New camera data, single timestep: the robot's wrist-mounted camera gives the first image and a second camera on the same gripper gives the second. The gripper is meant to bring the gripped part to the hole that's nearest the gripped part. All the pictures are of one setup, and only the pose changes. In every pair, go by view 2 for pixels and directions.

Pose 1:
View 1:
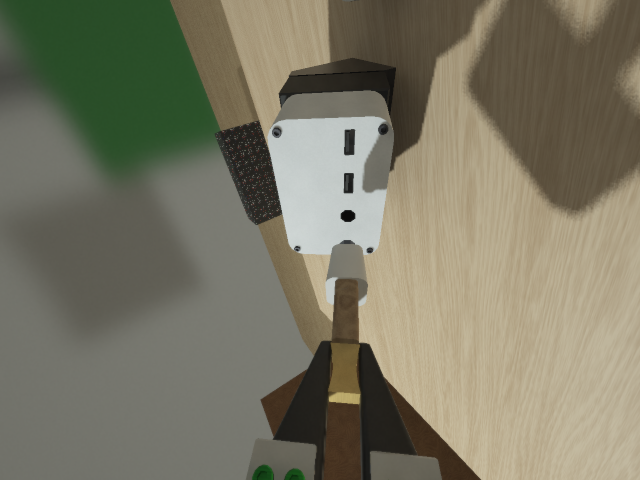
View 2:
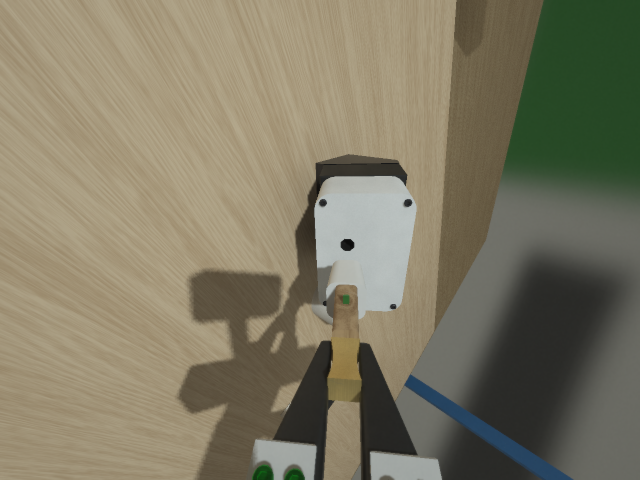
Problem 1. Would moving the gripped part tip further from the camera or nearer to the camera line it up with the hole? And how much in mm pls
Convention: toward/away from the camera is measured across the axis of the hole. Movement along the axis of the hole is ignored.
0.0 mm
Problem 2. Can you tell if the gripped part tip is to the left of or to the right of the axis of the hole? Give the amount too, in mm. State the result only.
0.0 mm
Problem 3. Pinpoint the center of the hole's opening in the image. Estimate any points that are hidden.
(347,244)
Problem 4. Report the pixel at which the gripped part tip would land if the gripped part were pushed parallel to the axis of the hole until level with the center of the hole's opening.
(347,244)

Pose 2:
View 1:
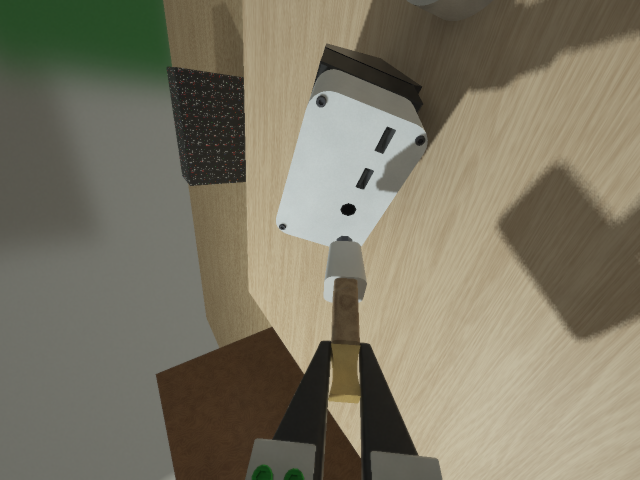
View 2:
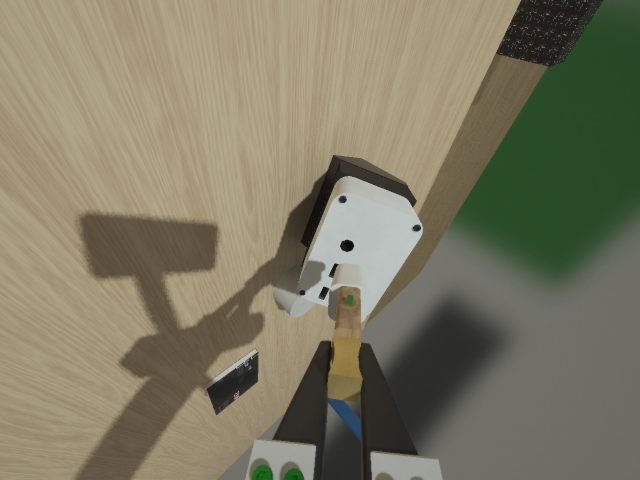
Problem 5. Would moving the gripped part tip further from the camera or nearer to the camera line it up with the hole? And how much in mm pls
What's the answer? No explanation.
0.7 mm nearer
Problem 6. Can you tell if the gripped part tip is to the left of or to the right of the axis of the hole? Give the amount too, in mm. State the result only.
1.8 mm right
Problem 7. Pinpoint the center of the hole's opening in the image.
(347,245)
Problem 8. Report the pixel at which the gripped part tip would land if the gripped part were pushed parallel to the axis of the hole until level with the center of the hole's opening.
(349,246)
